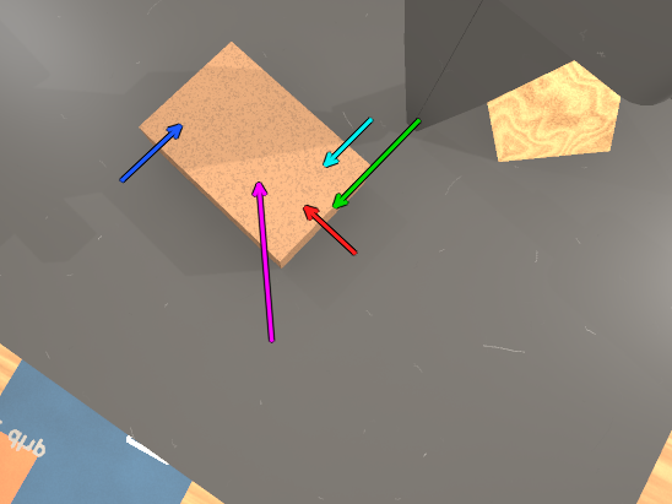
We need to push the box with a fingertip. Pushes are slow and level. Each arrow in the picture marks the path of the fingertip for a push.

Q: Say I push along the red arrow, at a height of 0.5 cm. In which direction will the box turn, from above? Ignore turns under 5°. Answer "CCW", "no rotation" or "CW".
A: no rotation
